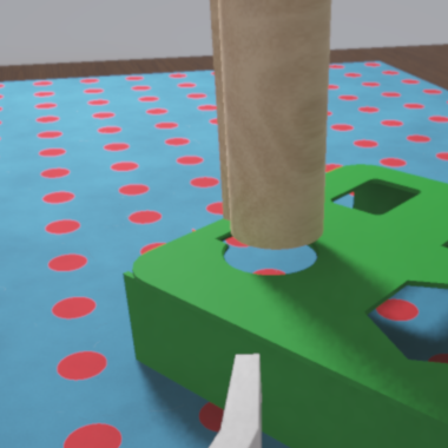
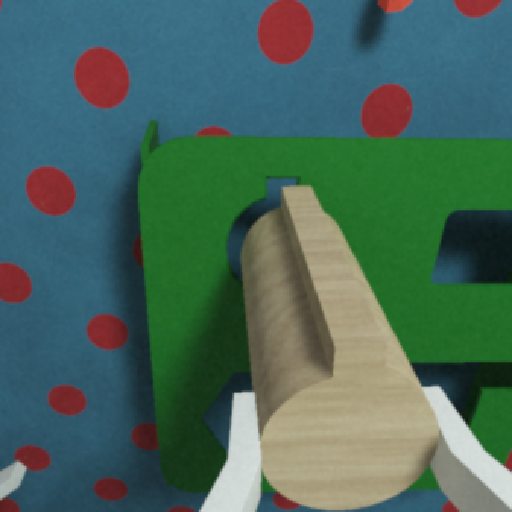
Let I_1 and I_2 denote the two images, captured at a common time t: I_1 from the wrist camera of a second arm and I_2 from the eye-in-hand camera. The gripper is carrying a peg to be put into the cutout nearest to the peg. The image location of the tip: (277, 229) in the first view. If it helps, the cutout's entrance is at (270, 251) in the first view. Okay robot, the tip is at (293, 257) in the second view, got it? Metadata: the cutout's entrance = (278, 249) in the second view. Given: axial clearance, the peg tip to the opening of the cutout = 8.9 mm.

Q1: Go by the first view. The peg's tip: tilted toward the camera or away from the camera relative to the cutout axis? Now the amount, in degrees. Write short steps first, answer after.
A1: If it were straight, the peg would be seen about 66° from end-on
It's seen about 66° from end-on
Its tail end leans 66 - 66 = 0°
Final answer: 0°

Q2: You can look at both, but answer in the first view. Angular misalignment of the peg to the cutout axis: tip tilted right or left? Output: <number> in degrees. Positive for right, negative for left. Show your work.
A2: Tip at (277, 229)
50 mm back along its center line: (276, 111)
If it were straight, that would be at (278, 111)
The difference has a component of 2.2 px left
At about 2.53 px/mm, that's 2.2 / 2.53 = 0.9 mm
Its tail end leans asin(0.9 / 50) = 1° that way, so its tip points right
Final answer: 1

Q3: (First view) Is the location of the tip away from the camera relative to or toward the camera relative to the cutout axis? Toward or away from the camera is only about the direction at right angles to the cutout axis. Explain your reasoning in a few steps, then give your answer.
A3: The first view: tip at (277, 229), cutout at (270, 251)
The second view: tip at (293, 257), cutout at (278, 249)
Let g be the gap along the axis, d the offset away from the first view's camera, and s the offset to the right in the first view
s ≈ 2.9 mm
In the first view it looks 9.7 mm out along the axis: 0.9 g + 0.44 d = 9.7
In the second view it looks 4.8 mm across the axis (right is positive): 0.93 d + 0.38 s = 4.8
Solving: g = 8.8 mm, d = 4.0 mm
Final answer: Away
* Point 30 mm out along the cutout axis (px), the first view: (270, 186)
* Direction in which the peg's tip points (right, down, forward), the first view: [0.00, 0.82, 0.58]
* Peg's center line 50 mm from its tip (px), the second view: (310, 318)
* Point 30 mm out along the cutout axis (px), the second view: (286, 281)
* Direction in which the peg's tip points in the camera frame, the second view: [-0.02, -0.59, 0.81]
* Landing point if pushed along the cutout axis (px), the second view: (290, 248)
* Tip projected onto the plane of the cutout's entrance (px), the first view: (277, 247)
